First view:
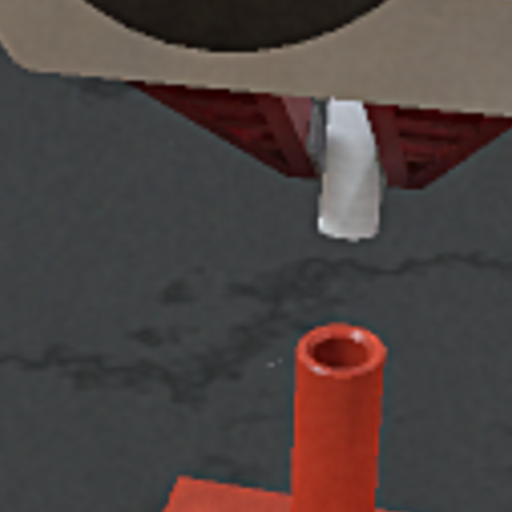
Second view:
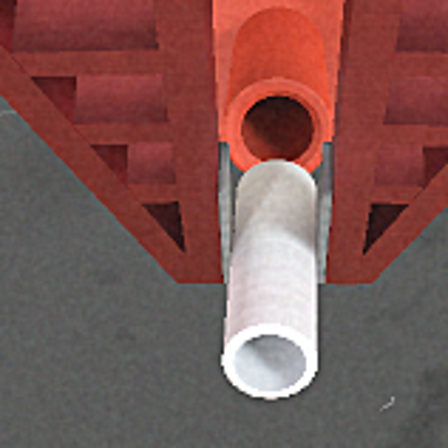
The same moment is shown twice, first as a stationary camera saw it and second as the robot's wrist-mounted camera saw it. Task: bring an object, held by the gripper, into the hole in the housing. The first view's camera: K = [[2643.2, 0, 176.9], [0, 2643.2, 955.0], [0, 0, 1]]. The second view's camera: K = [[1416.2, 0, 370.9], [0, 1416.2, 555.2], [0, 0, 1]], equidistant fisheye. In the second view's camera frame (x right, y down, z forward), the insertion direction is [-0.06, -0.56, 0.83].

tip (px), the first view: (347, 228)
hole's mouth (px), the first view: (340, 348)
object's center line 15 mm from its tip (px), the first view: (357, 126)
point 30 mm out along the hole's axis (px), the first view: (349, 172)
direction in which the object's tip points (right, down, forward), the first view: [-0.05, 0.81, 0.58]
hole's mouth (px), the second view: (277, 132)
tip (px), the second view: (276, 194)
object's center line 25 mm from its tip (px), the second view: (270, 333)
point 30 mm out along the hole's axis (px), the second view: (276, 218)
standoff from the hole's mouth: 0.0203 m
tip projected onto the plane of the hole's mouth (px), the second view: (277, 138)
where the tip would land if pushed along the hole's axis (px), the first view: (341, 345)
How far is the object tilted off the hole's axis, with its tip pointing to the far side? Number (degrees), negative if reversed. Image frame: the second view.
-12.0
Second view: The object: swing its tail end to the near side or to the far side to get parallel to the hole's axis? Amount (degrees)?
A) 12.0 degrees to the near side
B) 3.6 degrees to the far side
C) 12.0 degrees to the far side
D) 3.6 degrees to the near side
A
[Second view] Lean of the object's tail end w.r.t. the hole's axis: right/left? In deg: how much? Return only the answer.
left, 1.1 degrees
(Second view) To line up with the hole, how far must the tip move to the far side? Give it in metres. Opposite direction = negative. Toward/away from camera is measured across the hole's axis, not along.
-0.0008
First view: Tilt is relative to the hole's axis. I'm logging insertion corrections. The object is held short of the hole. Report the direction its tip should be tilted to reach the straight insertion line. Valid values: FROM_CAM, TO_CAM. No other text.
FROM_CAM
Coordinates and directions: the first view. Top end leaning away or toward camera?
away
